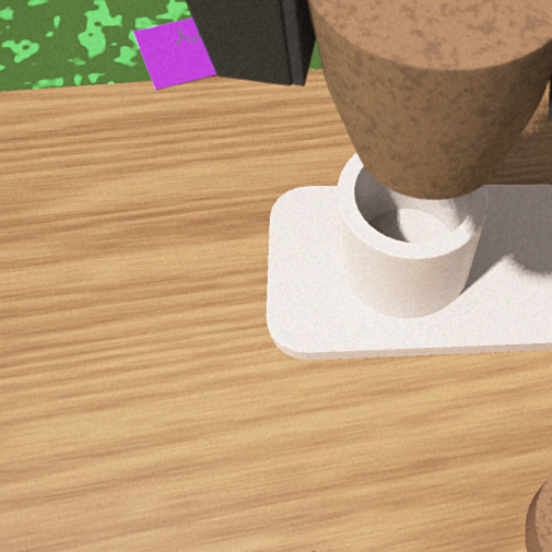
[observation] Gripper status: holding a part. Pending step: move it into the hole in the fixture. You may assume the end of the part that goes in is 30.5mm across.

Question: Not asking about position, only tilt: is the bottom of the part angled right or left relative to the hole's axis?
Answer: right
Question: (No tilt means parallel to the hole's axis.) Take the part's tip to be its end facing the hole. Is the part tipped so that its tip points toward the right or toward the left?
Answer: Its tip points toward the right.
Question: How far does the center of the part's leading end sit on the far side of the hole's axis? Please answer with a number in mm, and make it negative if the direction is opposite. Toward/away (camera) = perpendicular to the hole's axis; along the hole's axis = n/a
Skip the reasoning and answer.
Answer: -34
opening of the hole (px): [413, 192]
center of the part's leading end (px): [431, 136]
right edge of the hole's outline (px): [471, 200]
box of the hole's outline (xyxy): [354, 146, 471, 242]
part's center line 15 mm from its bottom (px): [436, 64]
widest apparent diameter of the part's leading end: 153 px
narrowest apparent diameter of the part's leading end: 121 px
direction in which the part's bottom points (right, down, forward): [-0.07, 0.44, 0.90]
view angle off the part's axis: 40°
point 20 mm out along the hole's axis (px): [419, 142]
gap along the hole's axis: 62 mm
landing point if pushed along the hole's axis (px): [408, 307]
